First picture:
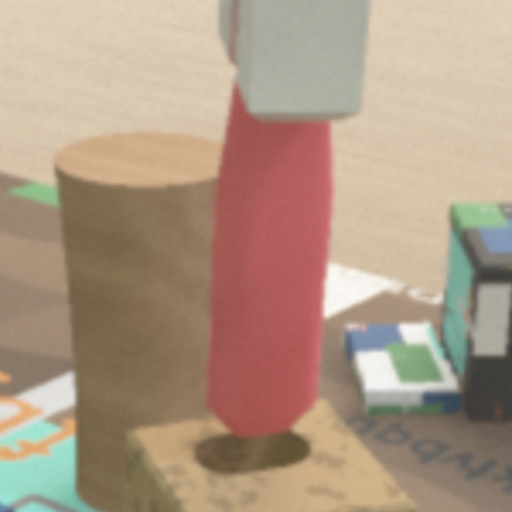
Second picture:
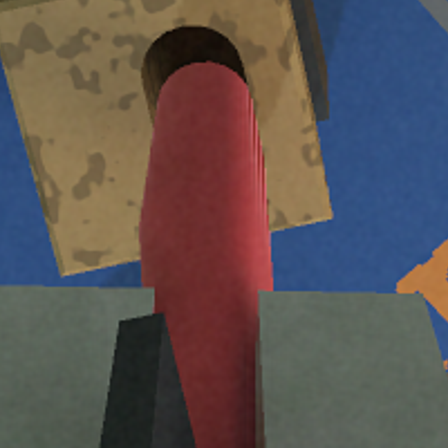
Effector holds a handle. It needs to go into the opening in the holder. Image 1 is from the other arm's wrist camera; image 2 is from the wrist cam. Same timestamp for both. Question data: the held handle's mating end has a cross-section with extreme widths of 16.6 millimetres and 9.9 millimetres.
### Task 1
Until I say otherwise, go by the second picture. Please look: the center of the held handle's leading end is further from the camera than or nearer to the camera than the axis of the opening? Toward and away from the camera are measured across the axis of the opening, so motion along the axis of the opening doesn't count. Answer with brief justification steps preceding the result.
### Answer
The second picture: leading end at (211, 124), opening at (199, 103)
The first picture: leading end at (260, 424), opening at (252, 450)
Let g be the gap along the axis, d the offset away from the second picture's camera, and s the offset to the right in the second picture
s ≈ 1.5 mm
In the second picture it looks 2.2 mm out along the axis: 0.32 g + 0.95 d - 0.01 s = 2.2
In the first picture it looks 3.9 mm out along the axis: 0.85 g + 0.08 d + 0.52 s = 3.9
Solving: g = 3.6 mm, d = 1.1 mm
Answer: further
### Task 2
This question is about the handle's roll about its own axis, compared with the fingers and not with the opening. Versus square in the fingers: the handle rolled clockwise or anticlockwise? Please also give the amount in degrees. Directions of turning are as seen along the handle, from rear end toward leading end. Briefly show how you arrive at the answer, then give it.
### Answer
Across its leading end, its midline runs from (184, 129) to (238, 118)
Square in the fingers, that would run from (184, 123) to (239, 124)
So it's rolled about 14° anticlockwise
Answer: anticlockwise, 14°
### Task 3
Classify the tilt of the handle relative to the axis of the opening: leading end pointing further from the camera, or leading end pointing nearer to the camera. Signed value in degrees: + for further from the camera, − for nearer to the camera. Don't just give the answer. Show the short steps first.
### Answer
If it were straight, the handle would be seen about 19° from end-on
It's seen about 19° from end-on
Its rear end leans 19 - 19 = 0°
Answer: 0
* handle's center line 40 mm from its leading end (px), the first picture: (276, 165)
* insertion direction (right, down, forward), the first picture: [-0.05, 0.84, 0.54]
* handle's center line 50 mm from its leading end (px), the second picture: (204, 352)
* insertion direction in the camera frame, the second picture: [-0.04, -0.24, 0.97]
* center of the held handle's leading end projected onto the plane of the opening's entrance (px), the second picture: (212, 113)
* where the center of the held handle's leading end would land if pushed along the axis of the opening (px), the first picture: (258, 445)
